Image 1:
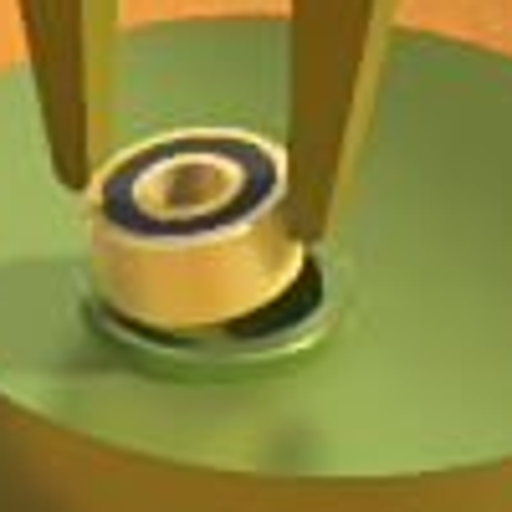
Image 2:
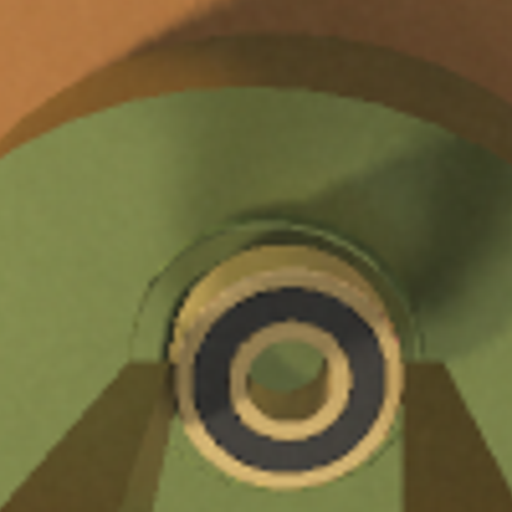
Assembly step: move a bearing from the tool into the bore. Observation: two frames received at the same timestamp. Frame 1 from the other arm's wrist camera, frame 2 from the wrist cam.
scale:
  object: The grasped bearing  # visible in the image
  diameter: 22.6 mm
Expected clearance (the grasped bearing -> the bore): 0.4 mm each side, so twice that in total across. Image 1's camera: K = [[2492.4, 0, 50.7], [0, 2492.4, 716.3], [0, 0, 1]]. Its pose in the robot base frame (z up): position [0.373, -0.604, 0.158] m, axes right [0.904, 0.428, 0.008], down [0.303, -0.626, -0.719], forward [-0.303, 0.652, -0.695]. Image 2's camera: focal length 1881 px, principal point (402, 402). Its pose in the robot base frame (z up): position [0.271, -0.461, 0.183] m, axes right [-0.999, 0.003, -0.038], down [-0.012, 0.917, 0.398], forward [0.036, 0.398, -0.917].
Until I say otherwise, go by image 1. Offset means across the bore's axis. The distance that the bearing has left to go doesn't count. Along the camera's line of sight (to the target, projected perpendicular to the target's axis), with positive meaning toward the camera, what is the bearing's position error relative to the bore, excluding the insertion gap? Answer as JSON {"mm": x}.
{"mm": 1.9}
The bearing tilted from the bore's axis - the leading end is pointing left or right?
Right
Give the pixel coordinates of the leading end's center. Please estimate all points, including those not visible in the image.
(200, 263)
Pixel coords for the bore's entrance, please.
(217, 276)
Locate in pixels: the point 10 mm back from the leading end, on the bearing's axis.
(187, 184)
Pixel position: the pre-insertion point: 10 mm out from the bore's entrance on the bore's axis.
(222, 197)
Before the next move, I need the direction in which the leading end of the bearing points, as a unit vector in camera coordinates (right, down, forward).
[0.18, 0.71, 0.69]
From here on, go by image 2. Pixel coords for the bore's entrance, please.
(275, 363)
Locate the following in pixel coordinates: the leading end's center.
(283, 351)
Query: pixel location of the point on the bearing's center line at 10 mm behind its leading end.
(290, 382)
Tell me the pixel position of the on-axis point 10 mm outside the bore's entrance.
(265, 401)
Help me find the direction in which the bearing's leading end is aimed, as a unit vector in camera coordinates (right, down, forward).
[-0.13, -0.32, 0.94]
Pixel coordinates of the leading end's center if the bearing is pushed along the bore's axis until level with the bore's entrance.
(285, 341)
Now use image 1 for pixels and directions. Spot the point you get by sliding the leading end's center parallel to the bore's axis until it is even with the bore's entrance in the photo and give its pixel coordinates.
(198, 284)
